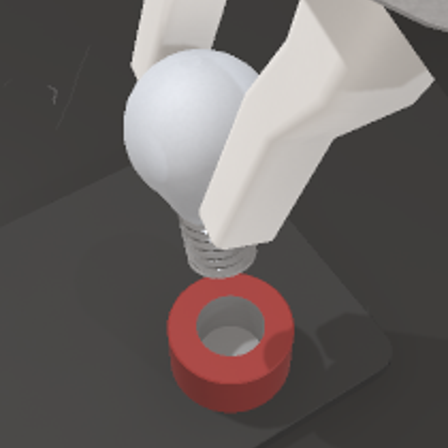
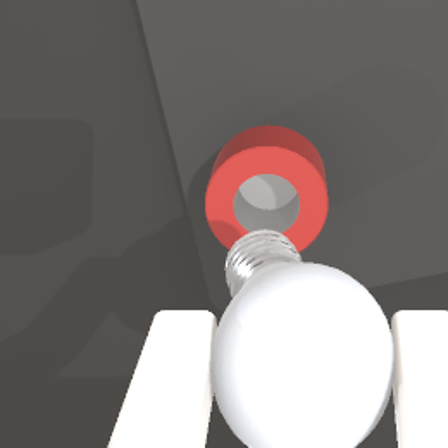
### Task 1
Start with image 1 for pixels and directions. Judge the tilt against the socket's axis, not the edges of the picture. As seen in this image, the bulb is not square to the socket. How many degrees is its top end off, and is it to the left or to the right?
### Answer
7 degrees, to the left
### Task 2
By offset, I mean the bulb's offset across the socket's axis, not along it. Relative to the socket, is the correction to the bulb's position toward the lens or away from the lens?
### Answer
Away from the lens
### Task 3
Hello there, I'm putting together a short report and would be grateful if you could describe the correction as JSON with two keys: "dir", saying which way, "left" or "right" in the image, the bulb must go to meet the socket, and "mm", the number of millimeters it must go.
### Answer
{"dir": "right", "mm": 1.8}
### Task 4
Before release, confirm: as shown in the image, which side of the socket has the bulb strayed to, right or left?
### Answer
Left
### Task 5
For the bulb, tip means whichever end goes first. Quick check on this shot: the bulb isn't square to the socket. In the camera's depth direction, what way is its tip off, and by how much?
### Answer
Toward the camera, 13°
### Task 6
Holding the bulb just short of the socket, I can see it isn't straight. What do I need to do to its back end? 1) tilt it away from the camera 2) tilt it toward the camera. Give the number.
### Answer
2
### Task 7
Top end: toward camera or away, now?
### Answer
away
